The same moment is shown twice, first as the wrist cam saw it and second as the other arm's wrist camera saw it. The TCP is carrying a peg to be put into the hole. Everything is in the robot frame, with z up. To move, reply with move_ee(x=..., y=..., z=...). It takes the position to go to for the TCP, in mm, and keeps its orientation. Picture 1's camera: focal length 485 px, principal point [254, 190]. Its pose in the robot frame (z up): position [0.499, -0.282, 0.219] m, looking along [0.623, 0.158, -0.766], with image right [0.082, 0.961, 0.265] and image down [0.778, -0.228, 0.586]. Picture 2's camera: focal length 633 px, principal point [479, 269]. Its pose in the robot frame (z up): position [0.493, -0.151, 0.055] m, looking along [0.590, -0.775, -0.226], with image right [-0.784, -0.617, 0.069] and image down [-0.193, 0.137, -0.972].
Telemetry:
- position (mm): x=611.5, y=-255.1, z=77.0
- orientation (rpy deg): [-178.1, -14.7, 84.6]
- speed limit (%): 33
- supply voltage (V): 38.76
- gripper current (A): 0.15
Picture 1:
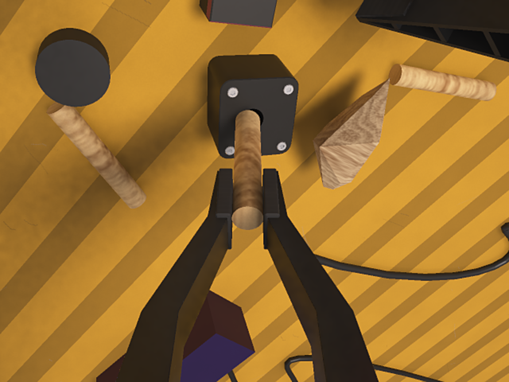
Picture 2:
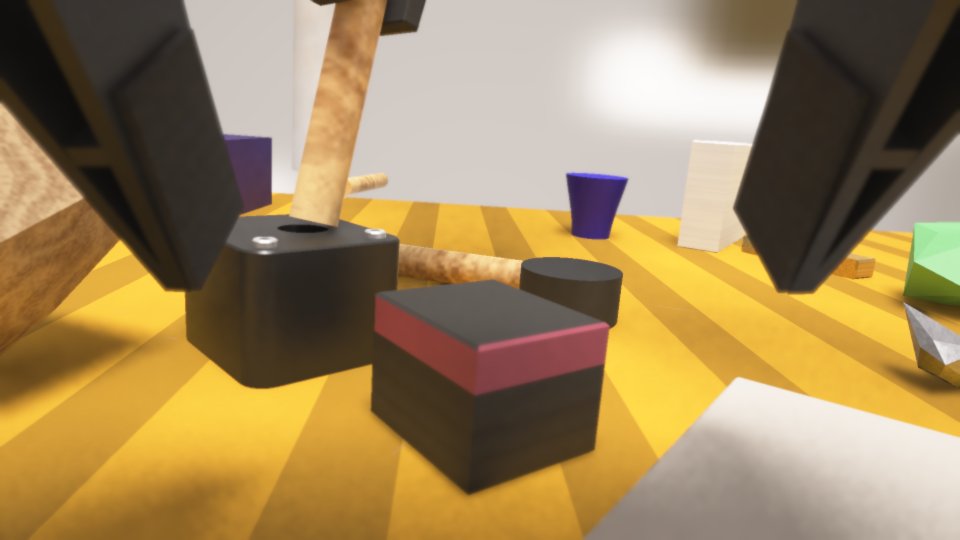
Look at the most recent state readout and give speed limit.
33%
